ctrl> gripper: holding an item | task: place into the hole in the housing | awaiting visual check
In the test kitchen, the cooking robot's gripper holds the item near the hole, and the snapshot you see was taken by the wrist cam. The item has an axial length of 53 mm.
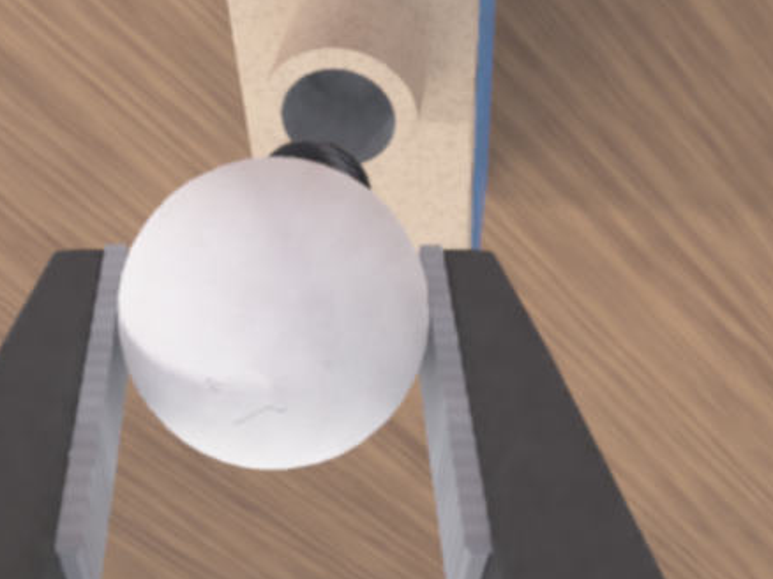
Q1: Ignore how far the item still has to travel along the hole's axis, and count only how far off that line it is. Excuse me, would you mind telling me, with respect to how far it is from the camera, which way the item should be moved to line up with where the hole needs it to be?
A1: Farther from the camera
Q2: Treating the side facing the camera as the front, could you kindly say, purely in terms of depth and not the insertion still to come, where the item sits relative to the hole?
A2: In front of it
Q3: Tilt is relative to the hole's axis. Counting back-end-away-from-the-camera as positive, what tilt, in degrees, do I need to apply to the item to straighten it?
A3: 20 degrees
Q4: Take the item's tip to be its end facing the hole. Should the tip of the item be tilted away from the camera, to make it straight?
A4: No
